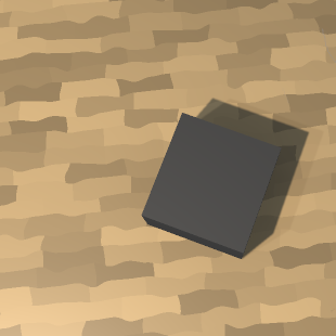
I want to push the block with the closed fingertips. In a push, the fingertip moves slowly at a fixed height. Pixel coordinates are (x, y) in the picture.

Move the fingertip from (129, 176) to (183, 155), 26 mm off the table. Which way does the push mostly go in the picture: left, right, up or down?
right

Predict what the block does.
It slides, and turns clockwise by about 20° (seen from above).
